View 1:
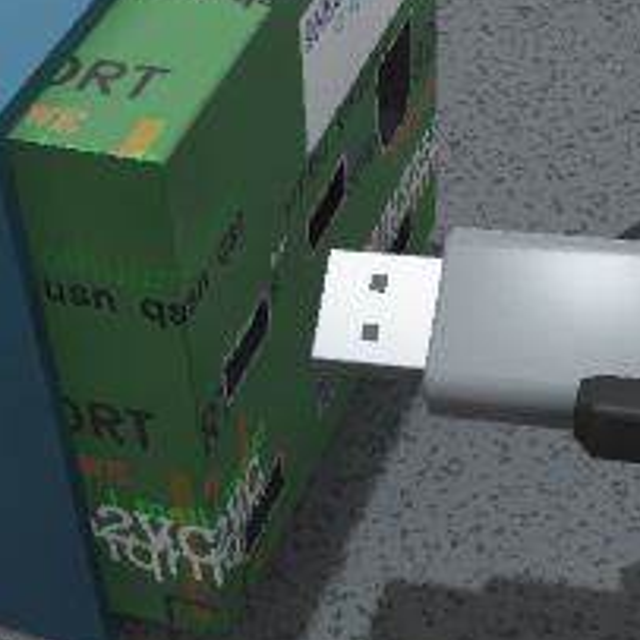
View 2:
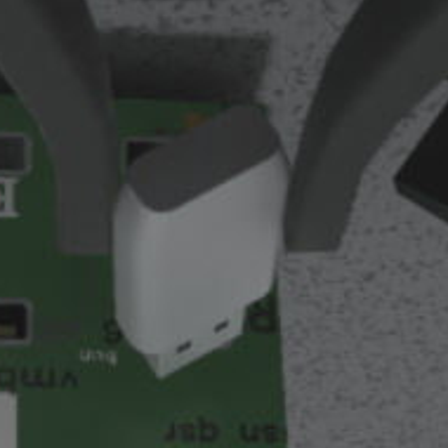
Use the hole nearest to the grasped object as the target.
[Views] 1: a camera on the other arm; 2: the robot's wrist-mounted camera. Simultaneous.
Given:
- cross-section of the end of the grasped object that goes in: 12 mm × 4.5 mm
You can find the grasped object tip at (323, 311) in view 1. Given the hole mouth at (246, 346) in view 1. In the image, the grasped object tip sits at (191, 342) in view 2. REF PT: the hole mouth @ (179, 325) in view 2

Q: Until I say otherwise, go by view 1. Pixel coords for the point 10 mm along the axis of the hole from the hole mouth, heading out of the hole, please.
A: (334, 363)

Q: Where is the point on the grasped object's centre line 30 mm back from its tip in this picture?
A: (618, 337)

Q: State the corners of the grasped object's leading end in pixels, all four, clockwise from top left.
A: (329, 248), (336, 265), (317, 373), (309, 358)

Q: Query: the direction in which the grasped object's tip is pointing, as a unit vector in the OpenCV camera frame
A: [-0.96, -0.13, 0.25]

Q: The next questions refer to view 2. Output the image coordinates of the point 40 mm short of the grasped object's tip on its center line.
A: (202, 170)

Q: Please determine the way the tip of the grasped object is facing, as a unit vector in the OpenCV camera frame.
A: [0.01, 0.31, 0.95]

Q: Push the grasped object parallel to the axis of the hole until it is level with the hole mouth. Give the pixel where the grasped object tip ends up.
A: (181, 374)

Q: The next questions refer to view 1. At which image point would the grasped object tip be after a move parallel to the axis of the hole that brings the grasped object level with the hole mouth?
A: (241, 295)

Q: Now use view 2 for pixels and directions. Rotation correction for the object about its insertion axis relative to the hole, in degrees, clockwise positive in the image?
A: +30

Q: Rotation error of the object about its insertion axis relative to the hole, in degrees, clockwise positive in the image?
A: -30

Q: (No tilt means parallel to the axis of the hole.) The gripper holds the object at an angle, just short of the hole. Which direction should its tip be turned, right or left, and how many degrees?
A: Left, 6 degrees

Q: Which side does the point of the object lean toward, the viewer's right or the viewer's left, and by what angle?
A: The viewer's right, 6°

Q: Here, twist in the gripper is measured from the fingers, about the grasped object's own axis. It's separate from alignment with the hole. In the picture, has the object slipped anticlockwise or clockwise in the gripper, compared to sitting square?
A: anticlockwise

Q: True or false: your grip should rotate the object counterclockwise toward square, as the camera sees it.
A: False

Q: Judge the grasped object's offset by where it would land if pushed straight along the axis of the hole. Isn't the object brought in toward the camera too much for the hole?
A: Yes

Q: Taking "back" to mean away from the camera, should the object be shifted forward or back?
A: back

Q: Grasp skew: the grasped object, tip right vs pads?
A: Yes

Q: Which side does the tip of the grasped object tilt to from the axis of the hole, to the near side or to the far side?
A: Far side

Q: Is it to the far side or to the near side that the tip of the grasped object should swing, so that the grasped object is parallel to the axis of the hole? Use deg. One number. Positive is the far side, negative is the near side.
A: -3

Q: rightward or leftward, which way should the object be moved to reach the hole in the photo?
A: leftward

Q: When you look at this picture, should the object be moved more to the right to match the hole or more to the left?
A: left

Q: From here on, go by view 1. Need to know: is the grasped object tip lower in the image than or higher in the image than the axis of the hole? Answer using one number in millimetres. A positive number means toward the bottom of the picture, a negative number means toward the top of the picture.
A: -5.1

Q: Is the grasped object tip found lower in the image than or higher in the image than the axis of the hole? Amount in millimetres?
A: Higher, 5.1 mm

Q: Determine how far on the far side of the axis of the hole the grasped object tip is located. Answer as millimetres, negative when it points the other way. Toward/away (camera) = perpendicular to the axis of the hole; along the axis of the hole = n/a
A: -4.8

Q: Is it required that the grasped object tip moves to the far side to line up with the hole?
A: Yes
